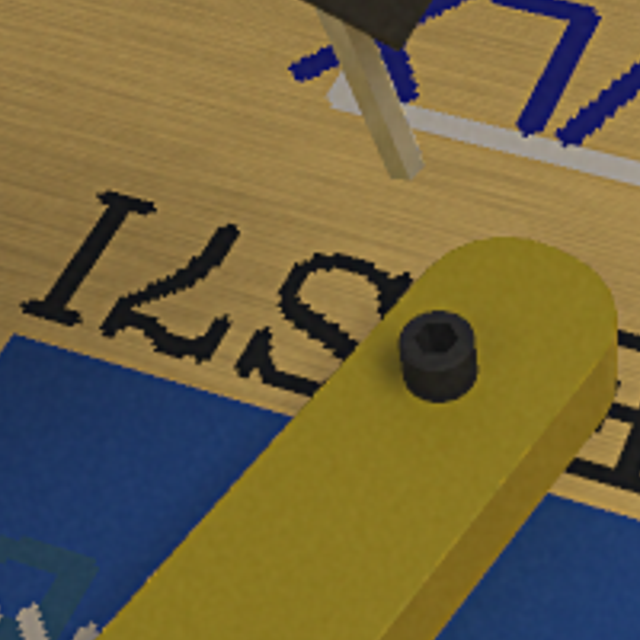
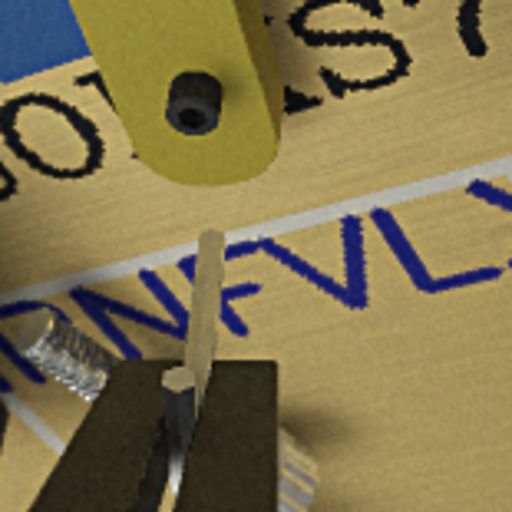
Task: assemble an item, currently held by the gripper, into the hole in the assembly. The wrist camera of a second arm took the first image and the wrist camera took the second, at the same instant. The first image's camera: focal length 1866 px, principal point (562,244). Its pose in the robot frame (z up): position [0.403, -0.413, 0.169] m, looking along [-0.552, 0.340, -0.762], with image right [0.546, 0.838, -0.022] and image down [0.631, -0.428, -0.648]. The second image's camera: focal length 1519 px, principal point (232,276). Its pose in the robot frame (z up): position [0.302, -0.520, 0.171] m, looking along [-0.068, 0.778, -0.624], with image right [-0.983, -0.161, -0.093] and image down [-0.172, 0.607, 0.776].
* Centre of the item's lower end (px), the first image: (406,166)
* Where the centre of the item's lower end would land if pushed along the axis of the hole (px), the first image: (422,298)
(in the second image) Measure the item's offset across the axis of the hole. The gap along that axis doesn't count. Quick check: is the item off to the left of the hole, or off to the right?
It's off to the right.
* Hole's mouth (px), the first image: (436,338)
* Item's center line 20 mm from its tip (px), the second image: (201,337)
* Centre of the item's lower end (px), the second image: (212,238)
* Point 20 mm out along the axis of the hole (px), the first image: (420,208)
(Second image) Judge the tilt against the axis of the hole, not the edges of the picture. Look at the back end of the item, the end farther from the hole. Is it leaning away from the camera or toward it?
Toward it
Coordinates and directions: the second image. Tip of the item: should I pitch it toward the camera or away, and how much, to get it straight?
Toward, 11°
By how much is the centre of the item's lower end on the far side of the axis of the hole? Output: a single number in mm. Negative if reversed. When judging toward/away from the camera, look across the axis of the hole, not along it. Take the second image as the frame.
1.8
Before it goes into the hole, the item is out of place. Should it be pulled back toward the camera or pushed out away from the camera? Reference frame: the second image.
Pulled back
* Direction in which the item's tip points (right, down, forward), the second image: [0.06, -0.64, 0.76]
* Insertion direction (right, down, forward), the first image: [0.02, 0.65, 0.76]
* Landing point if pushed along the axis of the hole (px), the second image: (226,132)
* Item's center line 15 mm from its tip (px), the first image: (364,67)
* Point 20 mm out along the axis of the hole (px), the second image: (176,223)
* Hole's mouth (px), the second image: (192,118)
